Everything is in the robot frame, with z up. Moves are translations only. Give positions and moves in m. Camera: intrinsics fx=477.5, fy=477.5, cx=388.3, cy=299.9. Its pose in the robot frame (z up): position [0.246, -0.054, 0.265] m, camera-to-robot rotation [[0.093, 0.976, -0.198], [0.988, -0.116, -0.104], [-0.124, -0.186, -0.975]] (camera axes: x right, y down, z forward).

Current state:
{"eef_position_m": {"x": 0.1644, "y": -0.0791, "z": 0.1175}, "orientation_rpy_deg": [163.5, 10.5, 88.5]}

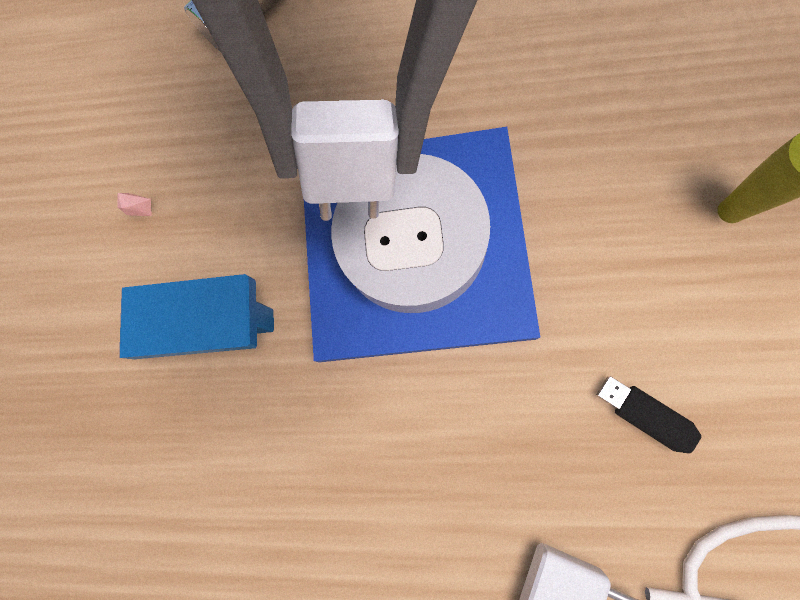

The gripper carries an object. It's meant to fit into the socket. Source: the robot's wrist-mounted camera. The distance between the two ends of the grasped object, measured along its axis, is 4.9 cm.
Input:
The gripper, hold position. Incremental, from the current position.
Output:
{"x": 0.0000, "y": 0.0000, "z": 0.0000}
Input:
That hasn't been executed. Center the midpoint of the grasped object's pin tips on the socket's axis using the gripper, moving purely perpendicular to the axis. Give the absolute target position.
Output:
{"x": 0.1594, "y": -0.0617, "z": 0.1175}
